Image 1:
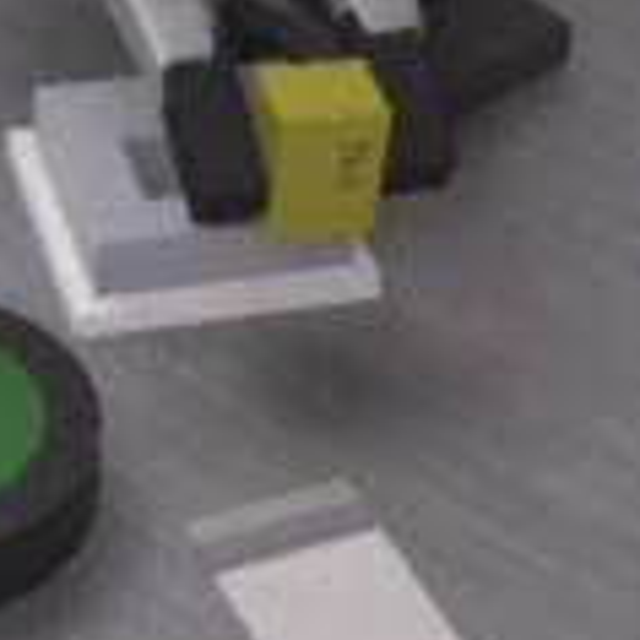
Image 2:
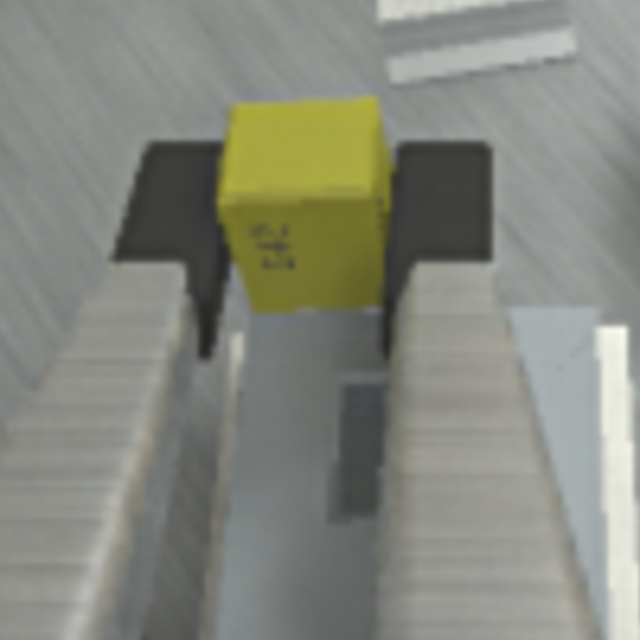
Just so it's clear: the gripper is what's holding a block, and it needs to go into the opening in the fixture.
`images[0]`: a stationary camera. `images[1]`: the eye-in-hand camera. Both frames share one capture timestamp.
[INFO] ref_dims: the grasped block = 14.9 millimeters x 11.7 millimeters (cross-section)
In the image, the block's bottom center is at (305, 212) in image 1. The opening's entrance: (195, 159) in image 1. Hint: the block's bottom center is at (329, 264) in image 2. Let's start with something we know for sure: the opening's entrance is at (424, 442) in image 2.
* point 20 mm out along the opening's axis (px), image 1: (203, 40)
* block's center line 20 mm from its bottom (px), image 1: (323, 93)
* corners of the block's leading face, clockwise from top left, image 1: (247, 193), (341, 185), (363, 232), (268, 240)
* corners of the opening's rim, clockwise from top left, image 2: (341, 379), (510, 375), (511, 509), (333, 512)
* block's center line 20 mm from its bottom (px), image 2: (299, 150)
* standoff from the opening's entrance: 3 mm
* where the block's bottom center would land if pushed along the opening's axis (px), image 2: (332, 282)
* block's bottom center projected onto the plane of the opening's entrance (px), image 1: (303, 232)

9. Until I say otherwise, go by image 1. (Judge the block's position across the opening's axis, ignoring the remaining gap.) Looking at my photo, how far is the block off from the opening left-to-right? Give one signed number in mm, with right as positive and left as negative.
+15 mm

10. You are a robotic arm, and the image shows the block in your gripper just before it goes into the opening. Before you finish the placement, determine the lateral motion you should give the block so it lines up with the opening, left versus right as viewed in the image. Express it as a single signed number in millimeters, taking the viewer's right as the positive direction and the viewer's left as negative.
-15 mm

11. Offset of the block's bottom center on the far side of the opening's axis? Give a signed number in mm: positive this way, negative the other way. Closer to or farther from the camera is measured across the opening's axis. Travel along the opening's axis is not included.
-14

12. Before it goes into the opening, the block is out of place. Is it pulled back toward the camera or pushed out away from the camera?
Pulled back

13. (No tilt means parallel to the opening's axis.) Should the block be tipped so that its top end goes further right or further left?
left

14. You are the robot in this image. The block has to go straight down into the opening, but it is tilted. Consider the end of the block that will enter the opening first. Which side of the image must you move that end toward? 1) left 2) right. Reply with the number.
2
